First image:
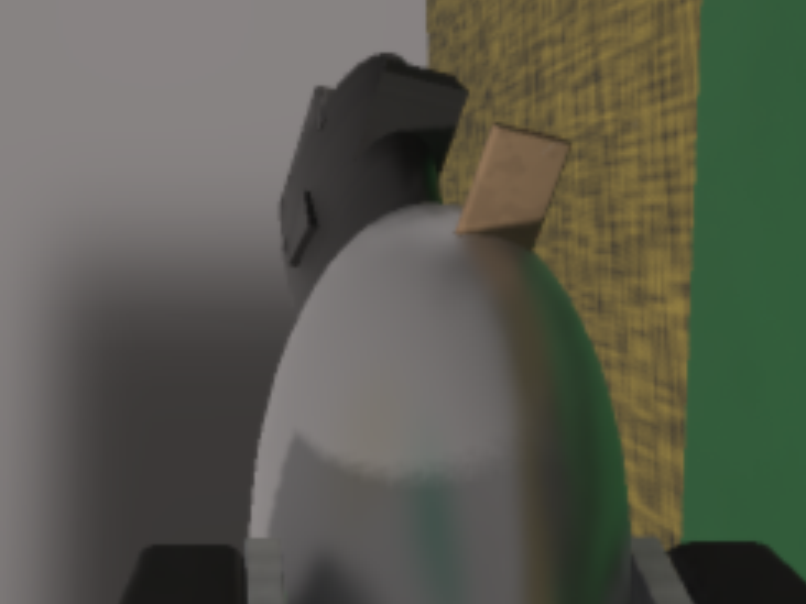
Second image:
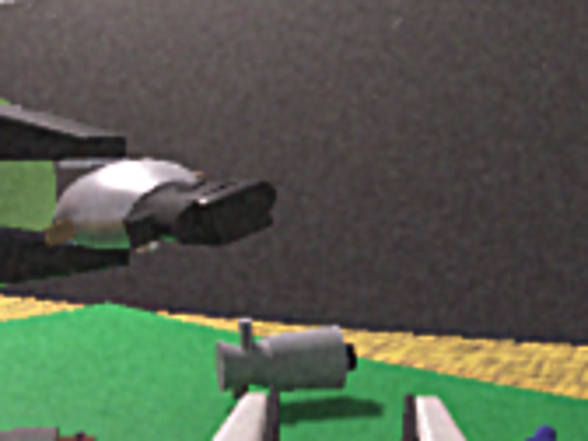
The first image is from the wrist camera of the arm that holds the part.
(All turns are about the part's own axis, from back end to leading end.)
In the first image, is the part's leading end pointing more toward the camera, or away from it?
away
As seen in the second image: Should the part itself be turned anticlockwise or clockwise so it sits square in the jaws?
clockwise
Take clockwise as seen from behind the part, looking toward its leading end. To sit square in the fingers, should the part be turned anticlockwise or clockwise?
anticlockwise
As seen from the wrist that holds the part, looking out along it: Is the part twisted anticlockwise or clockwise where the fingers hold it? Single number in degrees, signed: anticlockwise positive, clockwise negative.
-16
